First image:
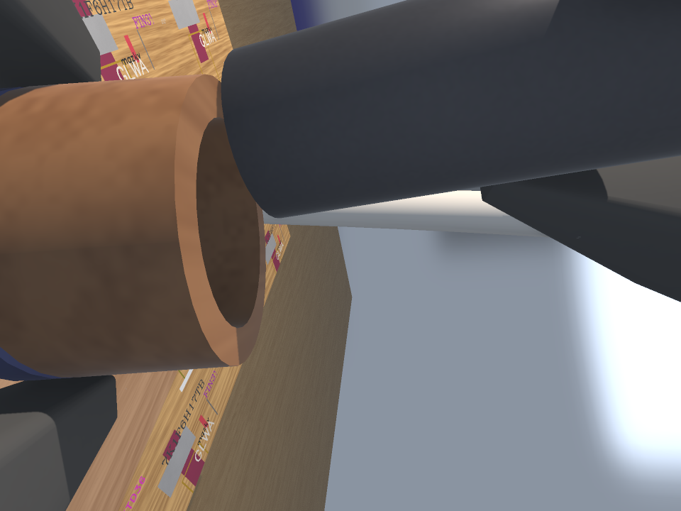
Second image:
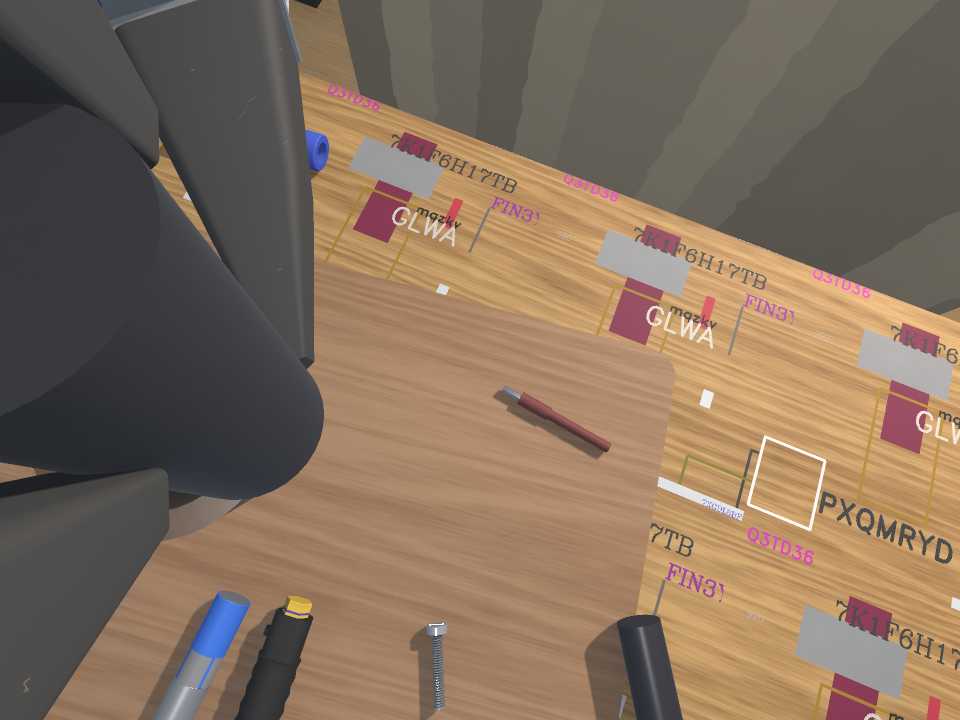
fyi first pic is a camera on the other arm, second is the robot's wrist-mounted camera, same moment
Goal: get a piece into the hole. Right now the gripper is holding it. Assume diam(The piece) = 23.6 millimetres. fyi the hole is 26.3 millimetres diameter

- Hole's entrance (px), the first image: (236, 225)
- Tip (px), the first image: (266, 138)
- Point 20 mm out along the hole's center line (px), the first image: (390, 214)
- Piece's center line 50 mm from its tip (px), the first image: (668, 52)
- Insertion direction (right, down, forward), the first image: [-1.00, 0.07, 0.00]
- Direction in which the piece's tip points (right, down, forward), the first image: [-0.96, 0.12, 0.23]
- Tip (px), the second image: (245, 420)
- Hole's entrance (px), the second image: (154, 426)
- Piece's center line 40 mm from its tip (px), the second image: (71, 316)
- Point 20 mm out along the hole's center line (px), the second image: (74, 432)
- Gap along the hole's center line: 3.5 mm
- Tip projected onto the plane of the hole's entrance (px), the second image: (252, 420)
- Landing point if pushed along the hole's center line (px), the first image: (242, 139)
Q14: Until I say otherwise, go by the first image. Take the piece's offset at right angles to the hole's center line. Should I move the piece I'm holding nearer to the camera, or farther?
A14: I should move it nearer.
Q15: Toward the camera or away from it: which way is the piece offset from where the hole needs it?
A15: Away
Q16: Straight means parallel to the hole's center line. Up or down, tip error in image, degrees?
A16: Down 5.9°
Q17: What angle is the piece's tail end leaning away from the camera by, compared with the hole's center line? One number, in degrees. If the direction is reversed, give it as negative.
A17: -12.6
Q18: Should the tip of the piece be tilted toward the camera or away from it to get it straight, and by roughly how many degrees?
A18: Toward the camera, 12.6°
